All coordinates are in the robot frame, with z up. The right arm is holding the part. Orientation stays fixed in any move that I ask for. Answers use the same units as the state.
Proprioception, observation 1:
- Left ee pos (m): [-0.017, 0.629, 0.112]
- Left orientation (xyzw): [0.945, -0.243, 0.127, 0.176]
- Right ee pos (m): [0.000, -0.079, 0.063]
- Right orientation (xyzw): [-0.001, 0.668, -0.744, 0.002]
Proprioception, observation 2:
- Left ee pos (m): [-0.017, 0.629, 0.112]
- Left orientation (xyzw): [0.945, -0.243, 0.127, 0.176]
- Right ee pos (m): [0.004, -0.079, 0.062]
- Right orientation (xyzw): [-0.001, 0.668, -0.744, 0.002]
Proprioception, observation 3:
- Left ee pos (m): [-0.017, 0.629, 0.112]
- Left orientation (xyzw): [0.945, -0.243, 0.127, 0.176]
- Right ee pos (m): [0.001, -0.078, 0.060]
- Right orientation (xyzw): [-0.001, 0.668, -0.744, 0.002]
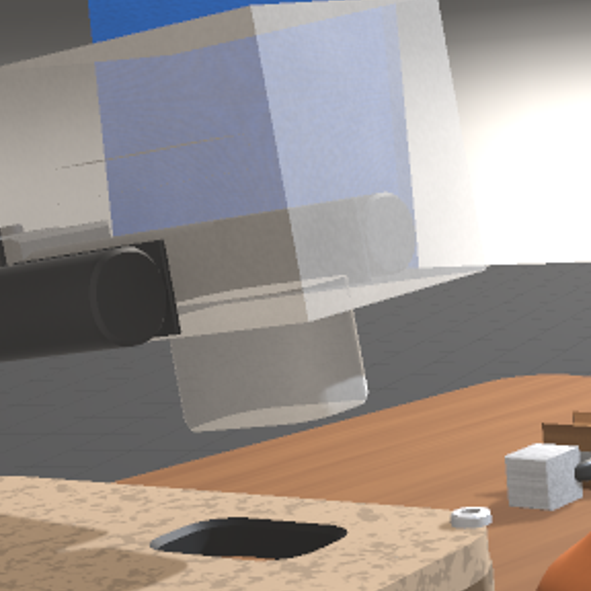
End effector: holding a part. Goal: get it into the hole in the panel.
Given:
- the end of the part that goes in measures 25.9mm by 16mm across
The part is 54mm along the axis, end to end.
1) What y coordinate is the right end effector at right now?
-0.078 m

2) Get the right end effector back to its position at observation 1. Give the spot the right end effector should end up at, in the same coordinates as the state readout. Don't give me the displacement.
[0.000, -0.079, 0.063]

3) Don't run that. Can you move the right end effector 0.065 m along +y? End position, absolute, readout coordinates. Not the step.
[0.001, -0.013, 0.060]

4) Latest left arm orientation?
[0.945, -0.243, 0.127, 0.176]
